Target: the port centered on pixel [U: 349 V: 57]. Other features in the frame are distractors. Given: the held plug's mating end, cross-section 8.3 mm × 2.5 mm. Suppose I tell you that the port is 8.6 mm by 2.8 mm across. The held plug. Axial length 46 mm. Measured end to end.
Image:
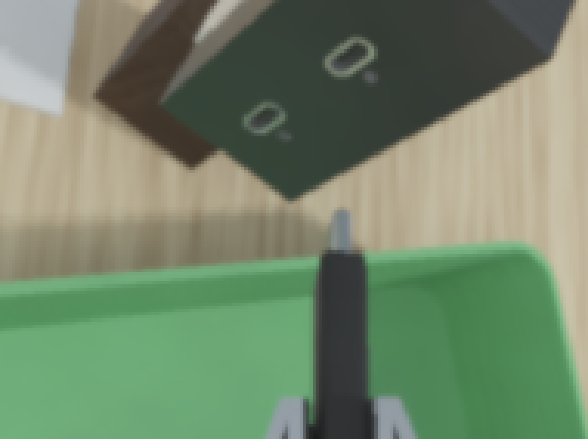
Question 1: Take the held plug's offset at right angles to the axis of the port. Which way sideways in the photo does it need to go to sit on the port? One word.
left
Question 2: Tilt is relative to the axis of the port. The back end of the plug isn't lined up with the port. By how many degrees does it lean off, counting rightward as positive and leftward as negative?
+22°
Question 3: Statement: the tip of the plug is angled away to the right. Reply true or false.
false
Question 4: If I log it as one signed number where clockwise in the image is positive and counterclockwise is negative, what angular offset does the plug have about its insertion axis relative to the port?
-29°
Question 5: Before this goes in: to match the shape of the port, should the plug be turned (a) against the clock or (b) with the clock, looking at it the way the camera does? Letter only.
b
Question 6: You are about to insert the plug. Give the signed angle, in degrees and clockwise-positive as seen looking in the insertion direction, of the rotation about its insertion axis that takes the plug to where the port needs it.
+29°
